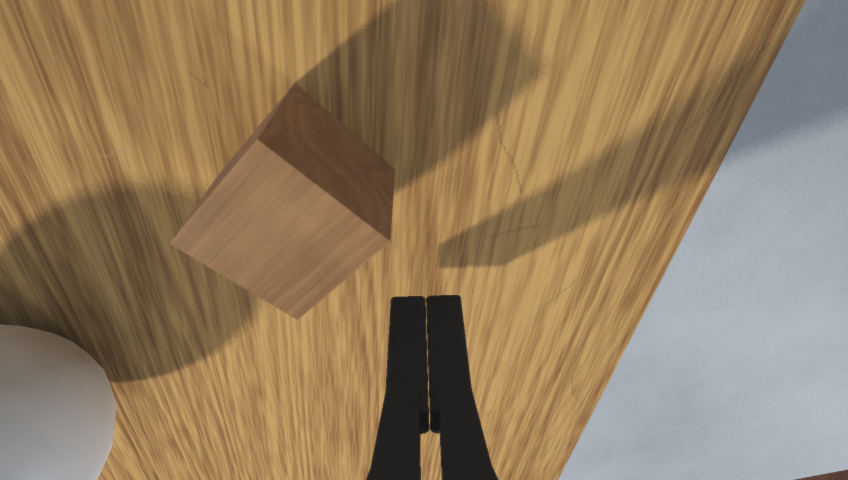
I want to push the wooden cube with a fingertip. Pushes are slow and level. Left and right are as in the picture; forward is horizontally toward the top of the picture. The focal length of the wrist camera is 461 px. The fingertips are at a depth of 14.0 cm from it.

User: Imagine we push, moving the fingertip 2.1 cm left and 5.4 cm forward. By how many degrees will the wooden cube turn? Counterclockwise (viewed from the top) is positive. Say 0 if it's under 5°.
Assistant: 49

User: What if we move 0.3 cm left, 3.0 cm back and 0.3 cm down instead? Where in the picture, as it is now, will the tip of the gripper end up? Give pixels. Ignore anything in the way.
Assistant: (415, 363)

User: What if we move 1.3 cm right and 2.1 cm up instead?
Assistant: (477, 360)

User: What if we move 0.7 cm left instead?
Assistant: (401, 307)

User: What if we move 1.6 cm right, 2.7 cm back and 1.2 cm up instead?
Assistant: (475, 394)

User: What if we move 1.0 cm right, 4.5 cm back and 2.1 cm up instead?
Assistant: (458, 450)
